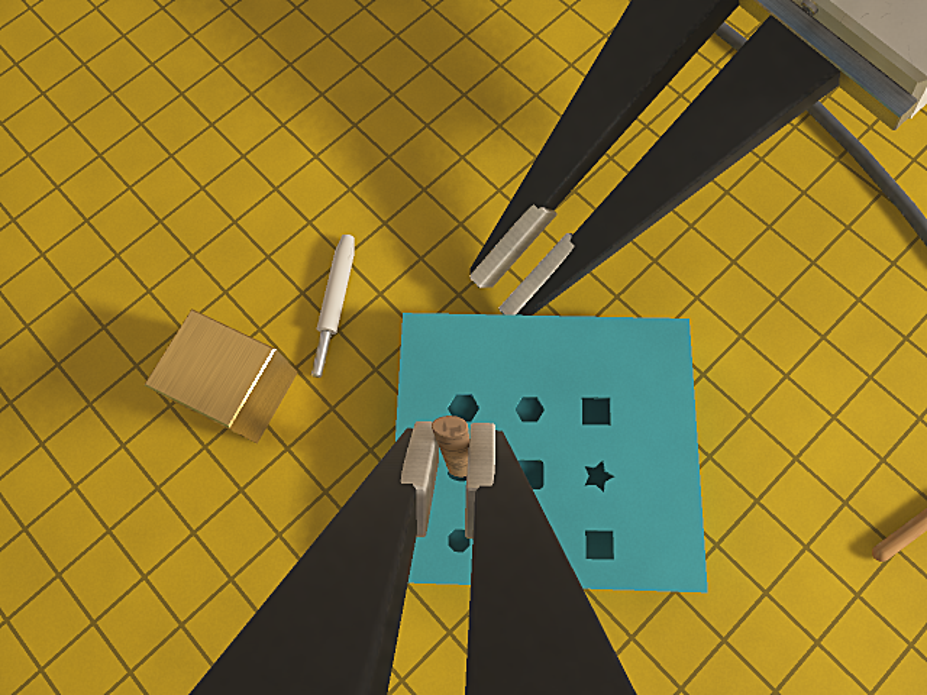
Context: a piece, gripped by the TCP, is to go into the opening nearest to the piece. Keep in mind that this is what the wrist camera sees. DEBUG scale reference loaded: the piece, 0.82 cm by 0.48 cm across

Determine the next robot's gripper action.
It's lined up and straight, so slide it straight in.

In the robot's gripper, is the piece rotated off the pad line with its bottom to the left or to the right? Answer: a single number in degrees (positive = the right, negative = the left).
0
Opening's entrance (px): [461, 472]
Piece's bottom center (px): [460, 469]
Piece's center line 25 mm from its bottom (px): [457, 458]

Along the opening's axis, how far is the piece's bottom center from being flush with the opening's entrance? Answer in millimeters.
Hard to tell when looking along the axis: probably 0 to 18 mm. A look from the side would settle it.
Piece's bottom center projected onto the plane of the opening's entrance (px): [461, 472]
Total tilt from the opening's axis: 0 deg
